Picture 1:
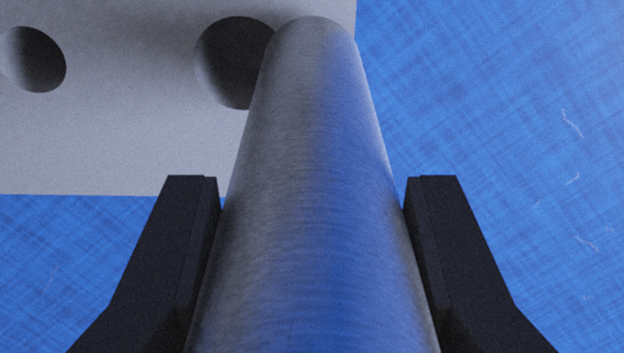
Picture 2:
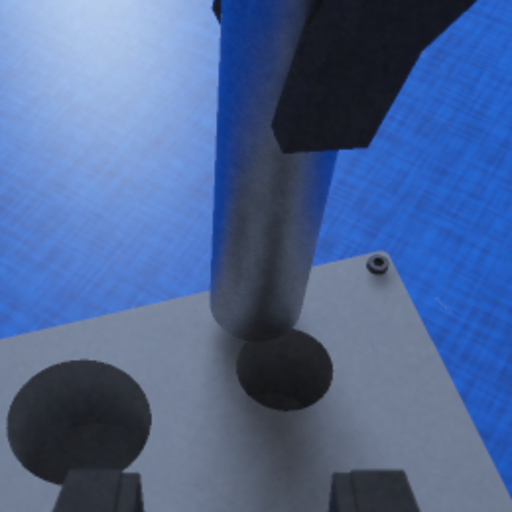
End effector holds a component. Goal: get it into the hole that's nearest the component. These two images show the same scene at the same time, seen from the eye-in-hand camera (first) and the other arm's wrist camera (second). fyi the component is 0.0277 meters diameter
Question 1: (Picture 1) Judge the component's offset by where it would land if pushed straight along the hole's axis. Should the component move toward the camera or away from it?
away

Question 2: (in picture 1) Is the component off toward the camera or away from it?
toward

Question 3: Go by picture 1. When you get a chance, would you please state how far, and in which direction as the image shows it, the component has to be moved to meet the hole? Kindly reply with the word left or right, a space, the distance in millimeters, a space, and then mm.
left 20.3 mm

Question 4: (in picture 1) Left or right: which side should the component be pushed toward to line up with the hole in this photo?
left

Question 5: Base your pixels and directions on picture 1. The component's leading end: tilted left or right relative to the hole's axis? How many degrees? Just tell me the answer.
1° right
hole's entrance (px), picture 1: (241, 65)
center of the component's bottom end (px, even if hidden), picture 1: (312, 62)
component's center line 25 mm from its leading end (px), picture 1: (312, 93)
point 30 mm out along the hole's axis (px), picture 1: (229, 103)
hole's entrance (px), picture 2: (284, 368)
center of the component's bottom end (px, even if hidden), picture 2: (255, 306)
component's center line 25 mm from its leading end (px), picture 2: (262, 251)
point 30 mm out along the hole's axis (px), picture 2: (297, 306)
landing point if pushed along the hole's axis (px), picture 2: (254, 314)
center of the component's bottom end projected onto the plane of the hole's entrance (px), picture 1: (311, 58)
